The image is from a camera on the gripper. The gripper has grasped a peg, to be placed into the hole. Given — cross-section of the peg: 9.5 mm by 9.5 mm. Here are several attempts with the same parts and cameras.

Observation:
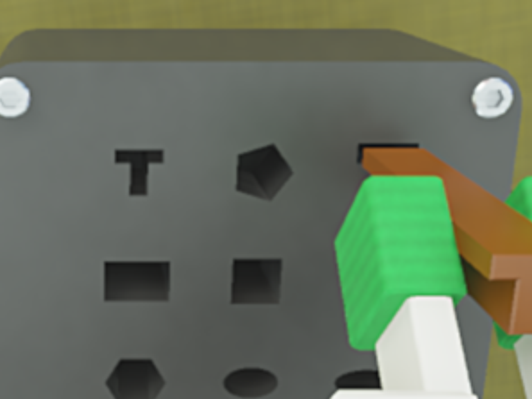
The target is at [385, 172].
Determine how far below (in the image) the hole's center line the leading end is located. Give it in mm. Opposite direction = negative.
0.0
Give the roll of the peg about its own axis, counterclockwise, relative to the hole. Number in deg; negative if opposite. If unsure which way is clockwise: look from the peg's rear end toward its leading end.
0.0
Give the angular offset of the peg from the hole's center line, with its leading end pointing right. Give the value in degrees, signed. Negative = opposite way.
0.0
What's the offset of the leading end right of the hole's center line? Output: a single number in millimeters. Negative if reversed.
0.0
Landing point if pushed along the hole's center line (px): [385, 172]
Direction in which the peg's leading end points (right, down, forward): [0.00, -0.29, 0.96]
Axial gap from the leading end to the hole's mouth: 2.6 mm

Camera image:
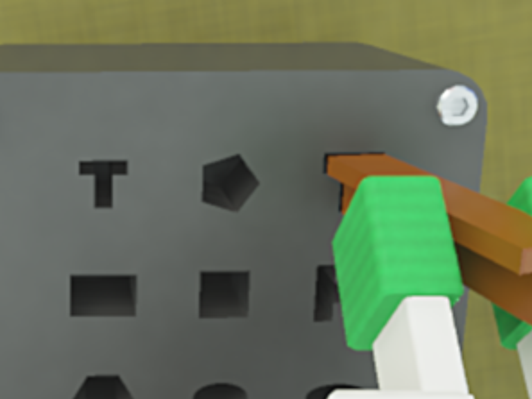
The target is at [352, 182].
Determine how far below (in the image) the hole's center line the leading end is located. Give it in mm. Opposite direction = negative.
0.0
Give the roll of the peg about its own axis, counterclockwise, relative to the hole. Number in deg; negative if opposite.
-0.2
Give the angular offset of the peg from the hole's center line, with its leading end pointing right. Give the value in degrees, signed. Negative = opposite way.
-9.1
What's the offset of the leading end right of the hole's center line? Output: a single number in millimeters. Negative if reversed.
-0.1
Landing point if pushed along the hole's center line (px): [351, 182]
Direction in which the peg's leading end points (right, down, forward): [-0.18, -0.25, 0.95]
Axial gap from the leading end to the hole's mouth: 1.1 mm

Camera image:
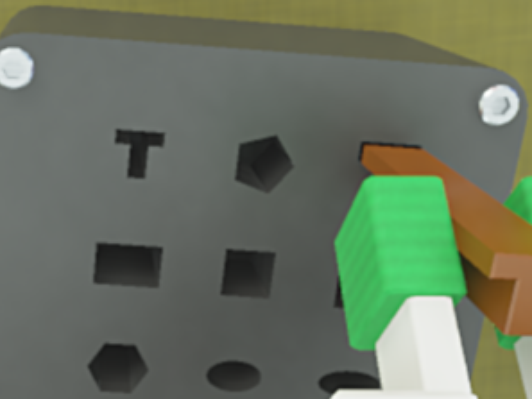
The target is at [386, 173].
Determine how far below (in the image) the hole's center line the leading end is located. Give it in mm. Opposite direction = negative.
0.1
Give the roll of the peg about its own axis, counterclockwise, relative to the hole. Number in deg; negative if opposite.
0.0
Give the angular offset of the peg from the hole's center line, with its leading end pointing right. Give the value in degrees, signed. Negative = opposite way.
-0.1
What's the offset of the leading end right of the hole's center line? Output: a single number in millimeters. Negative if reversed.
0.0
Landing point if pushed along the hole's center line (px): [386, 173]
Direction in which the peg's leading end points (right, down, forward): [0.00, -0.30, 0.95]
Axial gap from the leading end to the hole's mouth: 1.2 mm

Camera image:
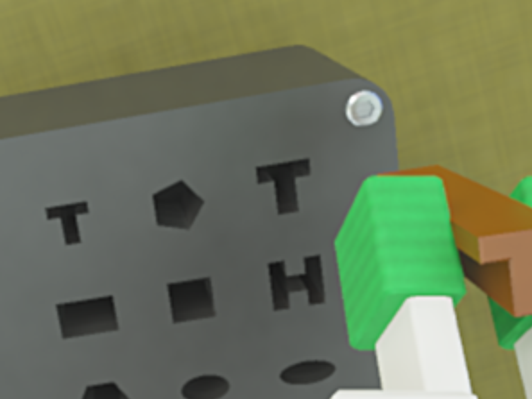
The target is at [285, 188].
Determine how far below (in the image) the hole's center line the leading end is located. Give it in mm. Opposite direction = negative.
-4.3
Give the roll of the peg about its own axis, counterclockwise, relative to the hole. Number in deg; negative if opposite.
0.2
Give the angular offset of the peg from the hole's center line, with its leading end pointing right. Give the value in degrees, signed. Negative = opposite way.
4.6
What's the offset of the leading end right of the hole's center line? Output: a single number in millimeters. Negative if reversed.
15.4
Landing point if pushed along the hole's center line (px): [371, 165]
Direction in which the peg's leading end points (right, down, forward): [0.08, -0.18, 0.98]
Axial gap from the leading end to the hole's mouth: 21.2 mm

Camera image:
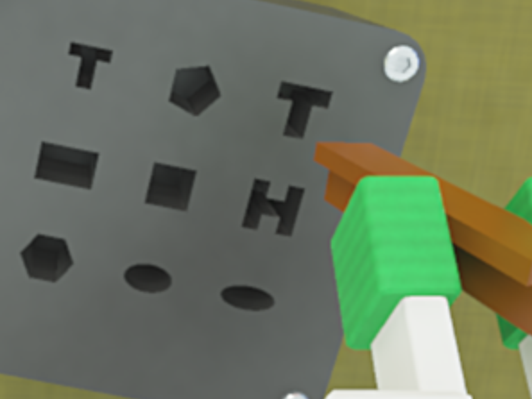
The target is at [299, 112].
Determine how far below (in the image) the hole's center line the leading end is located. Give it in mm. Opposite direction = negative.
4.1
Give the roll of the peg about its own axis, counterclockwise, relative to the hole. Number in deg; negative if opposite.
7.3
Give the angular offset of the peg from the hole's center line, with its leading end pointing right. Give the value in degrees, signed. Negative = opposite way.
-14.4
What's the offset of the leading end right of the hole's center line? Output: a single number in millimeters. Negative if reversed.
0.5
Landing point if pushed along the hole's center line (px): [300, 134]
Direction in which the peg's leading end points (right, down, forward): [-0.25, -0.32, 0.91]
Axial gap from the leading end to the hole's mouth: 27.1 mm

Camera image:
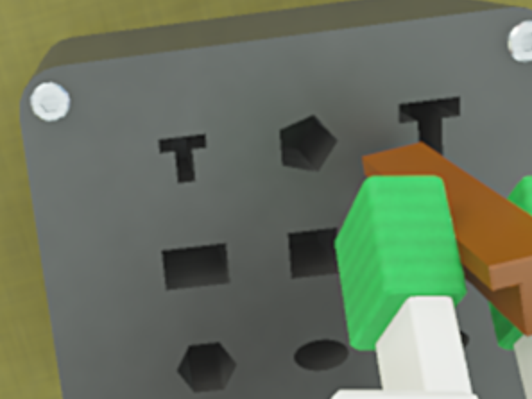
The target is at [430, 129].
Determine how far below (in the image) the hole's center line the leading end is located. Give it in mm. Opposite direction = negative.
6.7
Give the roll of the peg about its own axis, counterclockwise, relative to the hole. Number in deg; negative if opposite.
7.2
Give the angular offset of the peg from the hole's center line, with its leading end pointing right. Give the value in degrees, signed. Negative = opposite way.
-1.7
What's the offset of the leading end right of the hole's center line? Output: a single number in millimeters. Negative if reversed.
-6.4
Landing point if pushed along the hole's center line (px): [386, 169]
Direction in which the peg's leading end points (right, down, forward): [0.00, -0.29, 0.96]
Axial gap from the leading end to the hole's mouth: 5.0 mm

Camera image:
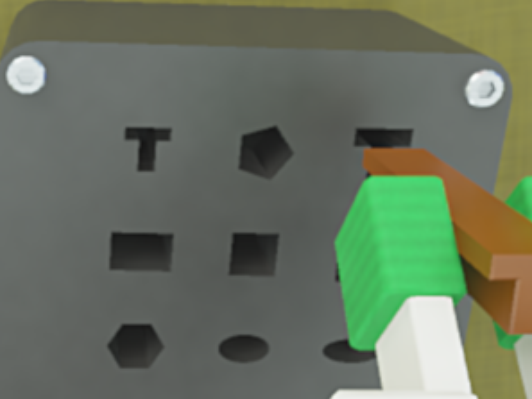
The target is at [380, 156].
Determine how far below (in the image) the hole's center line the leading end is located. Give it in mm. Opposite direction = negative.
-0.1
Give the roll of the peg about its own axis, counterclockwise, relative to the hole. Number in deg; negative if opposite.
1.9
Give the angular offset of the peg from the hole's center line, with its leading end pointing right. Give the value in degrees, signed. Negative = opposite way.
0.9
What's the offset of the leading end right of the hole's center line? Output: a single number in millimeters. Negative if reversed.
-2.0
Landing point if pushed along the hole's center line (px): [369, 155]
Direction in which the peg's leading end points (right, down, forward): [0.00, -0.29, 0.96]
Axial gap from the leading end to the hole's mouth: 11.5 mm

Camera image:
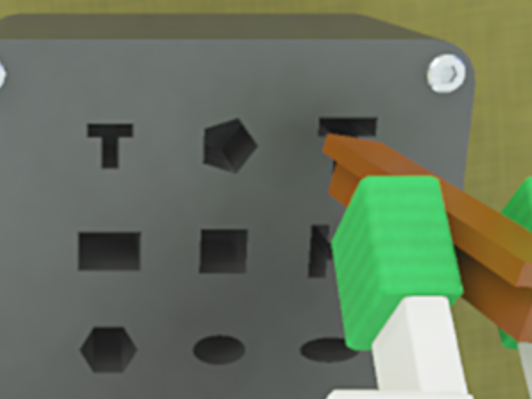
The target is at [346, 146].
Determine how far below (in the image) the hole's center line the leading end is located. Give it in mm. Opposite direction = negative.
0.7
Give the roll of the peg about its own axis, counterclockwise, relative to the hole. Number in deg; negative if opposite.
-11.4
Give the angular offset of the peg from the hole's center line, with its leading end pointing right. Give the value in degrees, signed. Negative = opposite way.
-11.3
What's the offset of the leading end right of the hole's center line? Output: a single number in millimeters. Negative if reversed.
-3.0
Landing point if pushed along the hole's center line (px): [328, 150]
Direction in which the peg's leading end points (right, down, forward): [-0.20, -0.35, 0.92]
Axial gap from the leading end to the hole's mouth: 11.1 mm
